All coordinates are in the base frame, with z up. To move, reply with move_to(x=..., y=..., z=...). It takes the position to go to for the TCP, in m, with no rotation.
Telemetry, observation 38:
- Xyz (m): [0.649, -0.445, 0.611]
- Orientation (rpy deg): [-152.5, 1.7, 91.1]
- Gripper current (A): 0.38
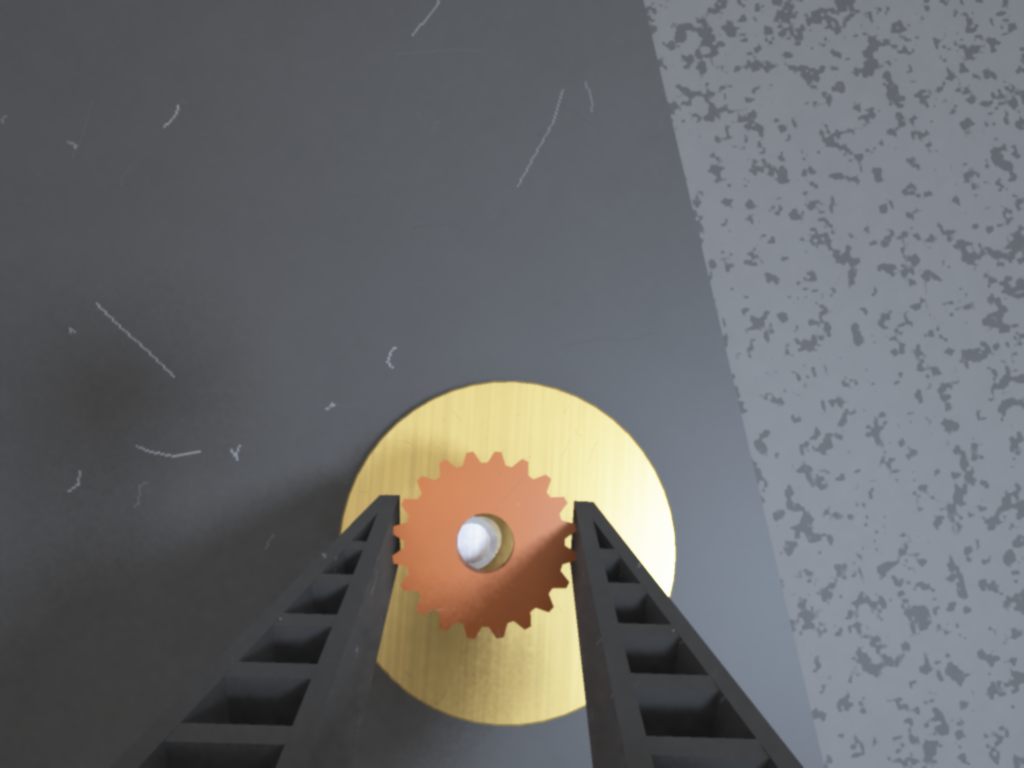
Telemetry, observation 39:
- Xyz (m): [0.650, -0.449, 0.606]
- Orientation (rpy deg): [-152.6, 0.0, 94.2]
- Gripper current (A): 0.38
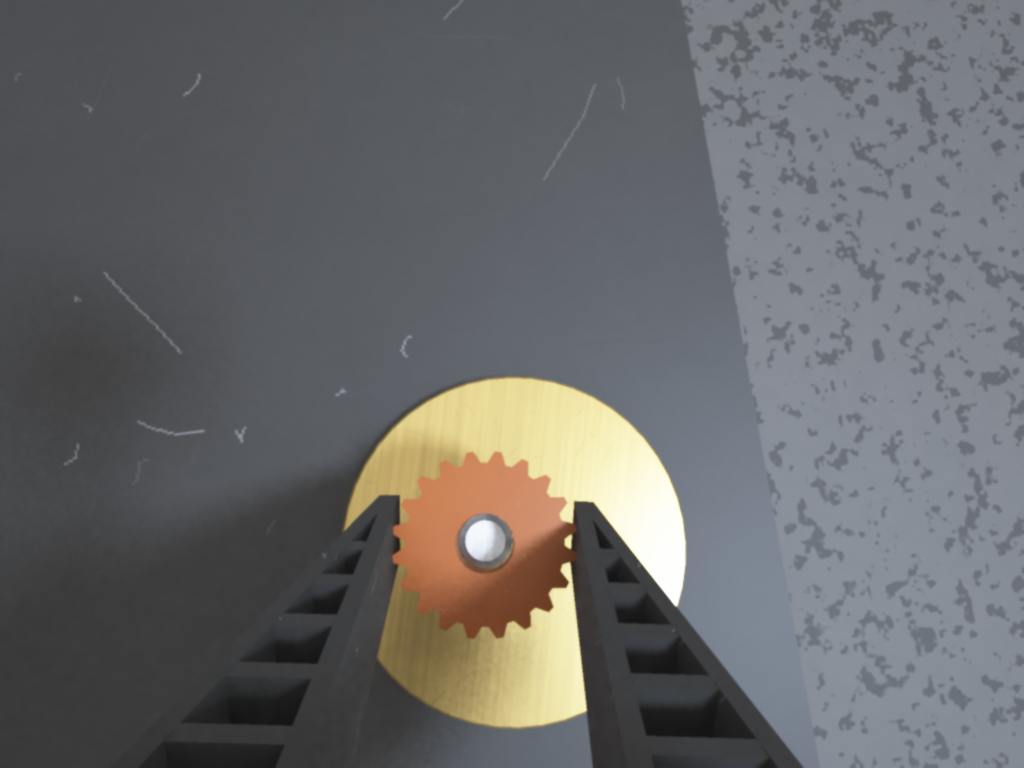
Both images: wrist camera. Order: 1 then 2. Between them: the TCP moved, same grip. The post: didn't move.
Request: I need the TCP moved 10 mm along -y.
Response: move_to(x=0.650, y=-0.459, z=0.606)
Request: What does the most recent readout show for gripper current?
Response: 0.38 A
